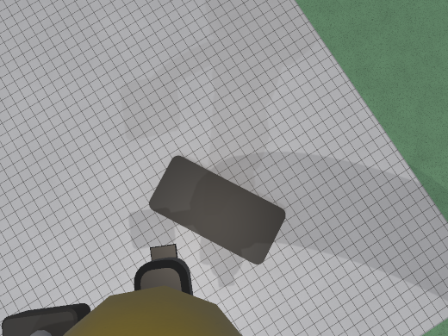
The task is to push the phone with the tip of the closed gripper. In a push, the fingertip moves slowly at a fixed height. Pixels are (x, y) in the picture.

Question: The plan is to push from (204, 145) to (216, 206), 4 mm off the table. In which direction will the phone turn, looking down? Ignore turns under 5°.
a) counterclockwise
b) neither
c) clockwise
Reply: a
